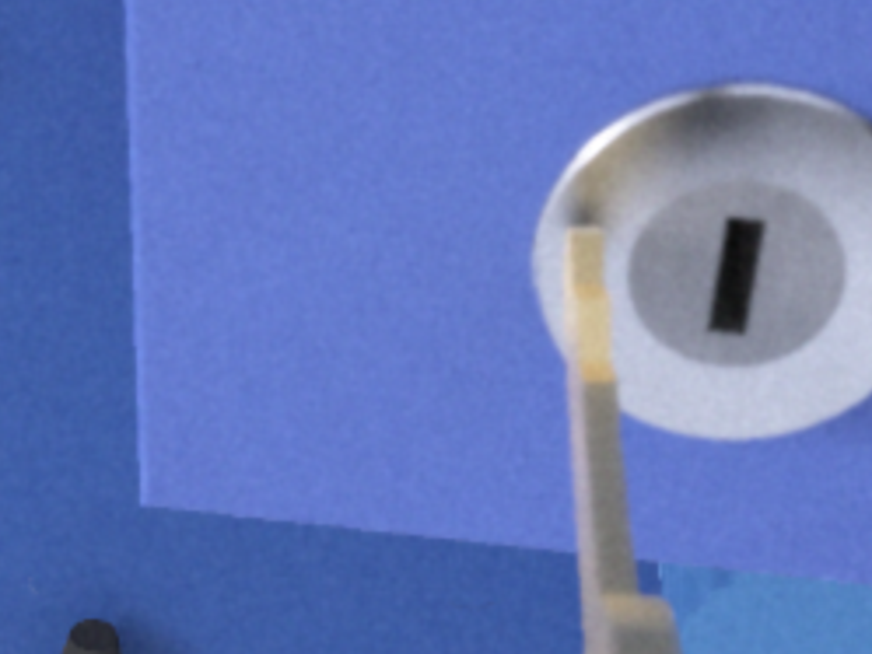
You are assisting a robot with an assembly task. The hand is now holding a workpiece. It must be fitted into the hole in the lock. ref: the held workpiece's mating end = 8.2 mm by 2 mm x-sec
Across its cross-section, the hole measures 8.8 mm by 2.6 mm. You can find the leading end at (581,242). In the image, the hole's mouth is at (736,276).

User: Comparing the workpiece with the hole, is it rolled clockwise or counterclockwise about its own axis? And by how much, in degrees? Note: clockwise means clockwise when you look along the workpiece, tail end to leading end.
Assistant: 2° counterclockwise

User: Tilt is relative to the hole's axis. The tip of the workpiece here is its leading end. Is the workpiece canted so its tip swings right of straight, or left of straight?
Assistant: Left

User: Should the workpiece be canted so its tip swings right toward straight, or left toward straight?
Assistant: Right

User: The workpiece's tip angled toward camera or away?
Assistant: toward

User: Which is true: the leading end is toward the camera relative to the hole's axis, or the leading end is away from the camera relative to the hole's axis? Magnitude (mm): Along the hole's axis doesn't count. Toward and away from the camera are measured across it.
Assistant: 3.5 mm toward
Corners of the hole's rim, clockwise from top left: (726,215), (766,219), (745,335), (706,331)
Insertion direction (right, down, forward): [0.11, -0.56, 0.82]
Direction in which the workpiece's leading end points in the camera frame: [0.01, -0.71, 0.70]
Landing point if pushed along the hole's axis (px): (581,232)
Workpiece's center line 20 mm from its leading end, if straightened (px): (569,414)
